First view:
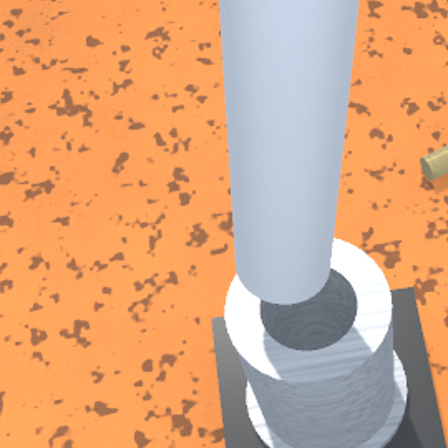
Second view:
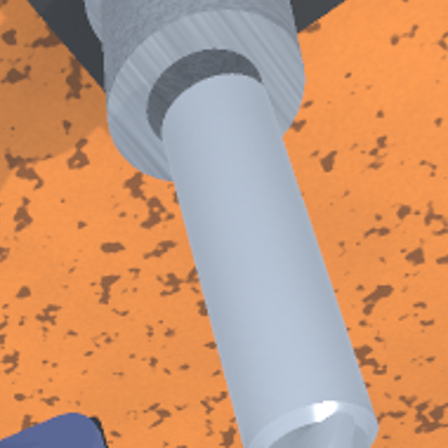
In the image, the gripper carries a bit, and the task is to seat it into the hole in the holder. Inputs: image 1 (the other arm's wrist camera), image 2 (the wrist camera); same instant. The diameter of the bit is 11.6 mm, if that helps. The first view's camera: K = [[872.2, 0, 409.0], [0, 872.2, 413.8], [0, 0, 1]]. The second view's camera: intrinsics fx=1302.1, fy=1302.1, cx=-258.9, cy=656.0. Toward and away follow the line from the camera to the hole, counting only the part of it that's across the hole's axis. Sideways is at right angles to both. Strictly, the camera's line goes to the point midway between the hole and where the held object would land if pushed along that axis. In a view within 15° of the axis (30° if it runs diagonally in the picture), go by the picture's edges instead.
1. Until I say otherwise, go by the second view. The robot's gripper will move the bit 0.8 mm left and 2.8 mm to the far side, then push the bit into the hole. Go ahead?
Not yet. Swing the bit's rear end 5.4° left and 7.0° to the near side, pivoting on its leading end. Then make that move, and guide it straight in.
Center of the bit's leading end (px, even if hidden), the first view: (283, 269)
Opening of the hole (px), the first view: (308, 306)
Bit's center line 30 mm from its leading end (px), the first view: (287, 87)
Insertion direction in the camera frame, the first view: [0.00, 0.36, 0.93]
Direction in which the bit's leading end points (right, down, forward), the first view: [-0.14, 0.42, 0.90]
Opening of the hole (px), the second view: (204, 101)
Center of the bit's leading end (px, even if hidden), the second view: (212, 113)
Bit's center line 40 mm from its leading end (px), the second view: (293, 381)
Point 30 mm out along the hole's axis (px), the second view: (226, 266)
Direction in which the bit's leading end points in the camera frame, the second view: [-0.01, -0.86, 0.51]
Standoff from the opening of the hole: 7.0 mm
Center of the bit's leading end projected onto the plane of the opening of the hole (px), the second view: (208, 78)
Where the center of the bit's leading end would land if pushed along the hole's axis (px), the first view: (290, 297)
